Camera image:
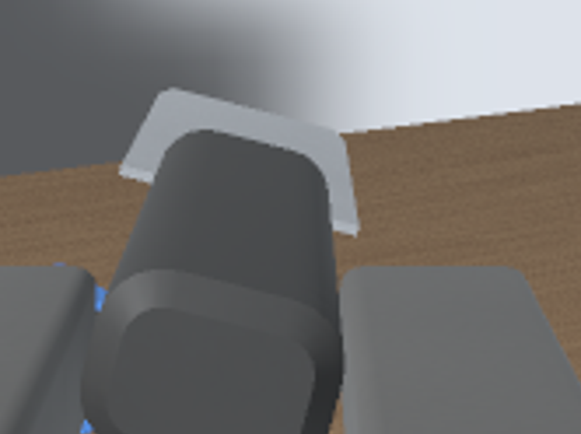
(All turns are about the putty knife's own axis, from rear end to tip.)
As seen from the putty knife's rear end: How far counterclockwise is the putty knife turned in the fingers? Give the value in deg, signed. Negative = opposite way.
-15
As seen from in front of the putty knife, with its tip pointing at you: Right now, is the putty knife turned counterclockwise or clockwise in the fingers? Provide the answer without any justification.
counterclockwise
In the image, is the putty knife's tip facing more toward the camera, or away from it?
away
